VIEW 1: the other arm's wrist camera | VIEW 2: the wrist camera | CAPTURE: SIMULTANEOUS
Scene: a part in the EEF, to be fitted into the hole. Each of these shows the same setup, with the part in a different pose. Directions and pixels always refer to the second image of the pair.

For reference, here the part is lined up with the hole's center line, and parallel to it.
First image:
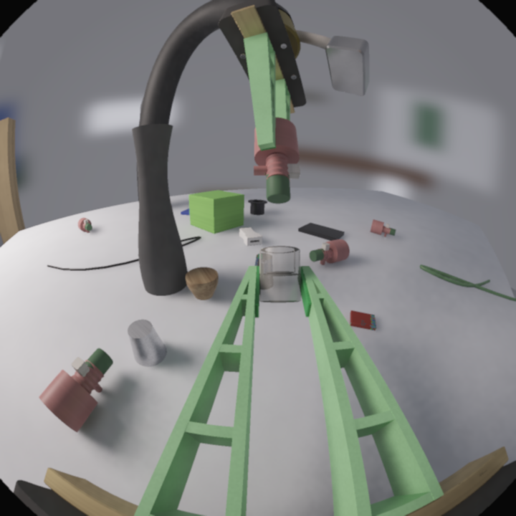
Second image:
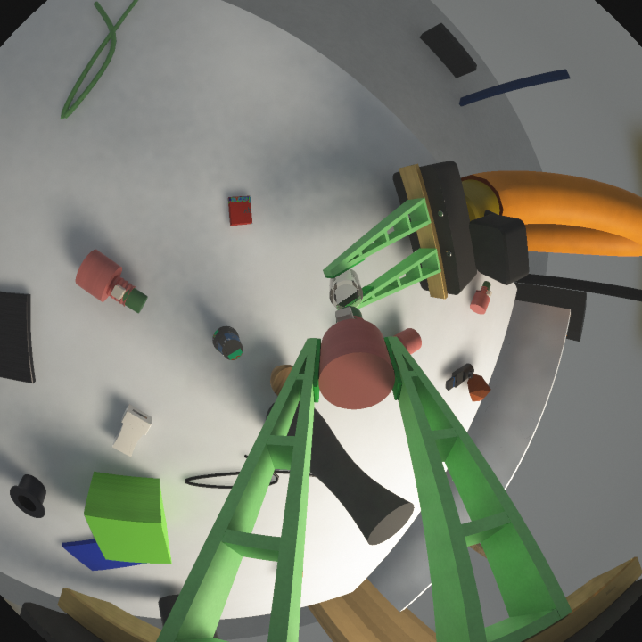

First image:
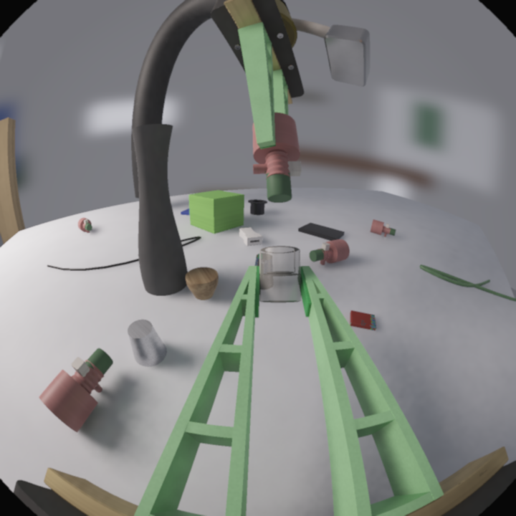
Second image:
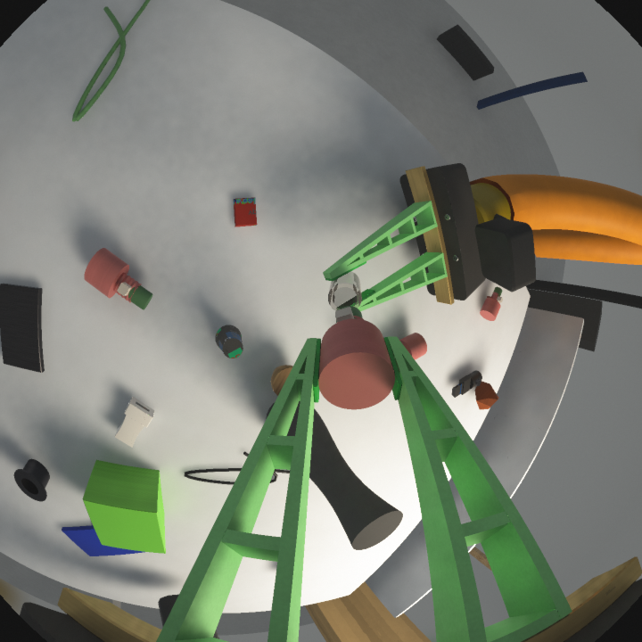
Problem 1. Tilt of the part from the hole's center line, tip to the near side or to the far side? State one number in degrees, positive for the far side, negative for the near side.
0
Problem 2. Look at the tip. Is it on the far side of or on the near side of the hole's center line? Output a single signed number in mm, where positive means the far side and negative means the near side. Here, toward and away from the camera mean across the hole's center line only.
-1
